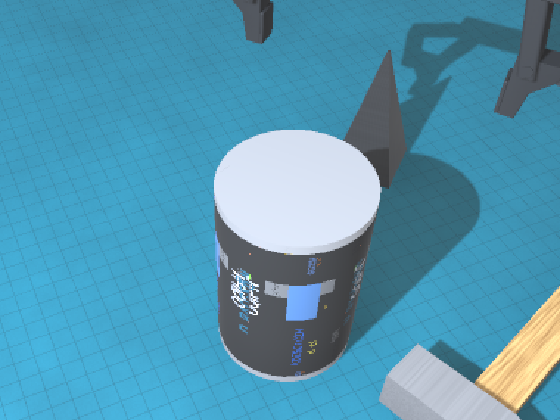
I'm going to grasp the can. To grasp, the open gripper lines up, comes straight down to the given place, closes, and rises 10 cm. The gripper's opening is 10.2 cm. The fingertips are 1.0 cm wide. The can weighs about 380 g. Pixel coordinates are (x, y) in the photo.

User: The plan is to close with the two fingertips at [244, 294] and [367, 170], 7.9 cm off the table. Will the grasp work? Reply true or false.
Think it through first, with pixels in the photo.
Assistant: Way in: clear.
The fingers overlap it by 3.1 cm from their tips.
Width at the pads: 7.3 cm
Once gripped, the pads press on it head-on.
Weight: about 380 g
Center of mass: [289, 262], 0.5 cm horizontally from the middle of where it's gripped
The pads can hold that.
Answer: true
